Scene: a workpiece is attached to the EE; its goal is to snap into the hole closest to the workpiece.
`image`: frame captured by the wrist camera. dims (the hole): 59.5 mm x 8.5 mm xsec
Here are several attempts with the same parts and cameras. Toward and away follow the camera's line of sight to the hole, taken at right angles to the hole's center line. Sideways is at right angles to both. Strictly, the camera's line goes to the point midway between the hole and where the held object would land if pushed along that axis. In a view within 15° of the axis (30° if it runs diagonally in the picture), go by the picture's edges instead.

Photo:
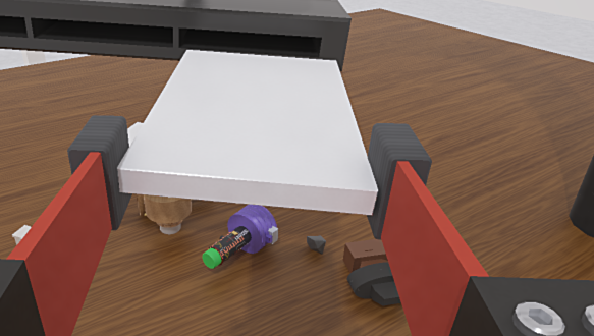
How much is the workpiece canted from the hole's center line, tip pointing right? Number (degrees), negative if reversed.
+3
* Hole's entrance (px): (249,42)
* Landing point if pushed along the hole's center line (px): (260,49)

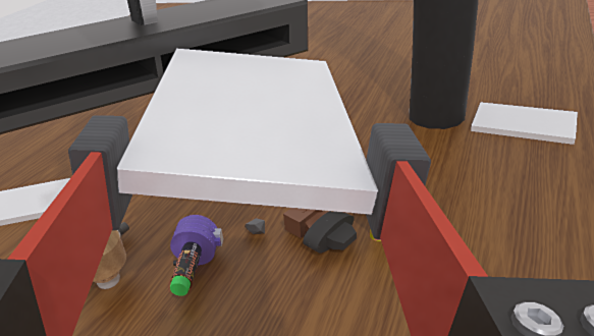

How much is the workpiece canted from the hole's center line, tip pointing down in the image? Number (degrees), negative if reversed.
-16
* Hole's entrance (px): (229,48)
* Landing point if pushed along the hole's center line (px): (231,54)

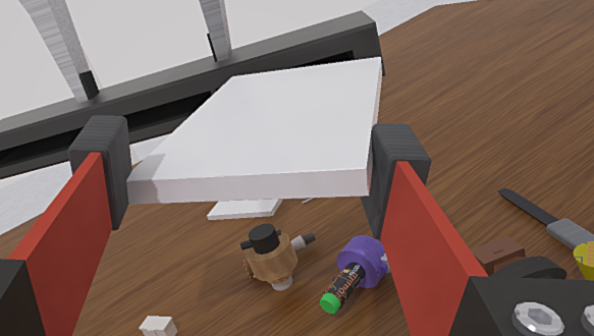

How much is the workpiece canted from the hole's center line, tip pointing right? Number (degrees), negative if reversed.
+12
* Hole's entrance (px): (284,79)
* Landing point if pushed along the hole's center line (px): (302,66)

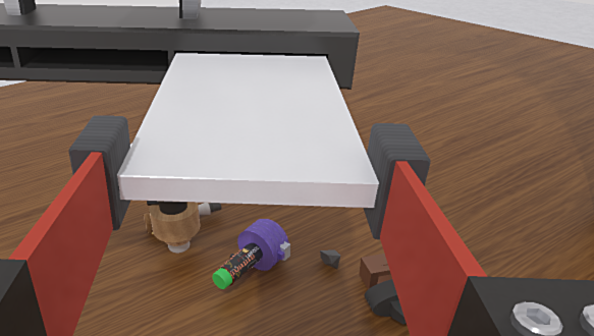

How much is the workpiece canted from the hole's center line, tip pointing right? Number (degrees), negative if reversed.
0
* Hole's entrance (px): (250,62)
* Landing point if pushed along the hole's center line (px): (250,62)

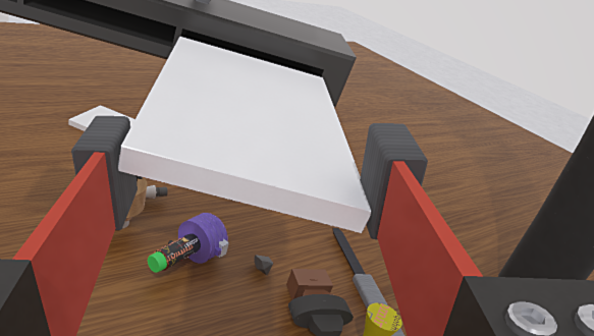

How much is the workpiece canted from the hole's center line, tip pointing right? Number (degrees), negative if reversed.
0
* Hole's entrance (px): (251,59)
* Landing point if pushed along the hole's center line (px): (250,58)

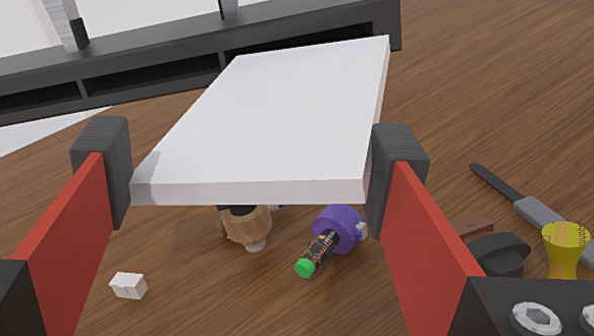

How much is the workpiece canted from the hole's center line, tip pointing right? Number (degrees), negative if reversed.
+16
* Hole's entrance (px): (297,46)
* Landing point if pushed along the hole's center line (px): (306,44)
